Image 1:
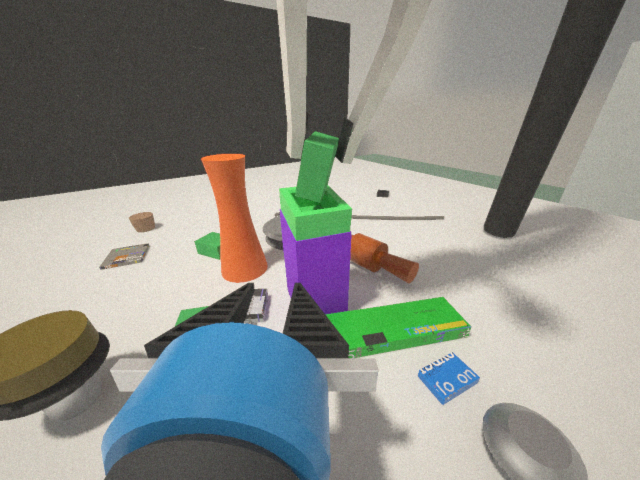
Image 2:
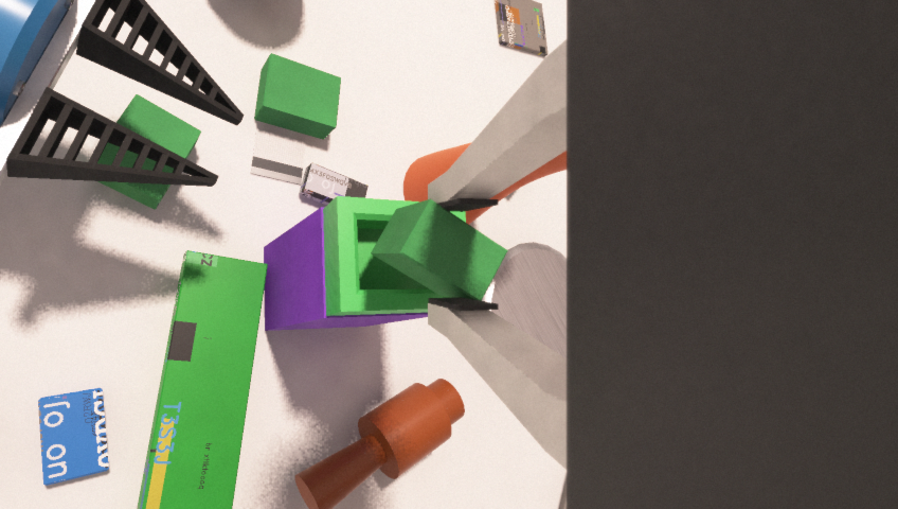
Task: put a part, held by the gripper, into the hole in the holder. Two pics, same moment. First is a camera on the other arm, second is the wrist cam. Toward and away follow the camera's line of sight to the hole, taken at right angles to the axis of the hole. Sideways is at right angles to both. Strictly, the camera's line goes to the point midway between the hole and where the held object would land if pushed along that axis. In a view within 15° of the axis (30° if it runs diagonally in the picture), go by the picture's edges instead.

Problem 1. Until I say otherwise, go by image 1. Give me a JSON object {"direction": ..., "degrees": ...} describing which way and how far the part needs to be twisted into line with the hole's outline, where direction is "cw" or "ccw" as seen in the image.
{"direction": "ccw", "degrees": 30.2}
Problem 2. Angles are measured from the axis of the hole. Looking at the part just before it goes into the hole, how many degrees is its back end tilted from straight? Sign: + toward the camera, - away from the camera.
+3.4°
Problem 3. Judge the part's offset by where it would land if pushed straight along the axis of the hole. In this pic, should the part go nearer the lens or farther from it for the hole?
Nearer
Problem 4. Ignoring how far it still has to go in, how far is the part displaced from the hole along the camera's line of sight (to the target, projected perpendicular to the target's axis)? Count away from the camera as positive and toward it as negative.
+2 mm
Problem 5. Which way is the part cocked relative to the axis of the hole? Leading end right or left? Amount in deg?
11.7° left
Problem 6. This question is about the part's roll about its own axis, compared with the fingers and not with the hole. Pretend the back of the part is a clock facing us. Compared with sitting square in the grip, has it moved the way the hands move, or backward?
It has moved the way the hands move, 30.6°.
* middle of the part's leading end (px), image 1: [311, 191]
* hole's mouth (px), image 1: [312, 197]
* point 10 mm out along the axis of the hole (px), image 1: [312, 185]
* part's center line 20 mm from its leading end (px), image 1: [317, 167]
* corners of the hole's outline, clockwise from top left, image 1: [290, 190], [320, 187], [337, 205], [303, 210]
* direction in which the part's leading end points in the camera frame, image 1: [-0.22, 0.79, 0.58]
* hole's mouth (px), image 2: [407, 254]
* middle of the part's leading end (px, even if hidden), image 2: [417, 252]
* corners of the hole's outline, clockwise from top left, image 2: [358, 218], [449, 222], [453, 288], [361, 289]
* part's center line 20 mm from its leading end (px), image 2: [434, 252]
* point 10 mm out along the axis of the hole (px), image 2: [417, 249]
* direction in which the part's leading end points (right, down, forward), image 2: [-0.36, 0.00, 0.93]
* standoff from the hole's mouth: 4 mm
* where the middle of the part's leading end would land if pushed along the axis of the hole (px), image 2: [412, 254]
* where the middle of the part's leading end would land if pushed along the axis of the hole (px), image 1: [311, 196]
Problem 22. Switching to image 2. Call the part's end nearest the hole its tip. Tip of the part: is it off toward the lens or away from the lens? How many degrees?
Away from the lens, 10.2°
